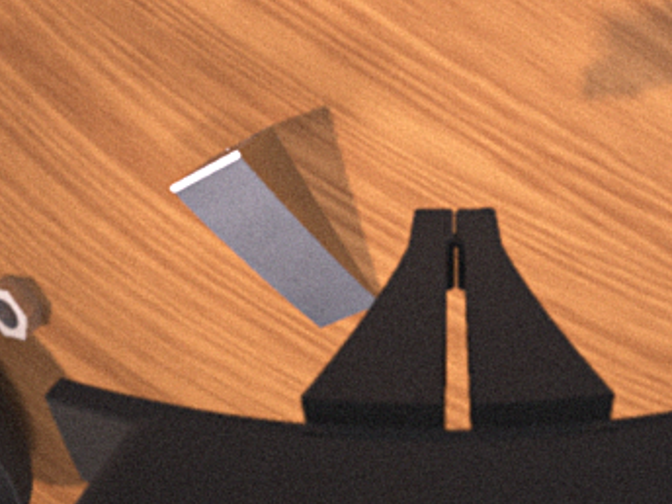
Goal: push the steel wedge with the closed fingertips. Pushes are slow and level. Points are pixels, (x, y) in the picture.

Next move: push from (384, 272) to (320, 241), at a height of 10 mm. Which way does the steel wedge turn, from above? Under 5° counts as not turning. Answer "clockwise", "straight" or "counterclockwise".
clockwise
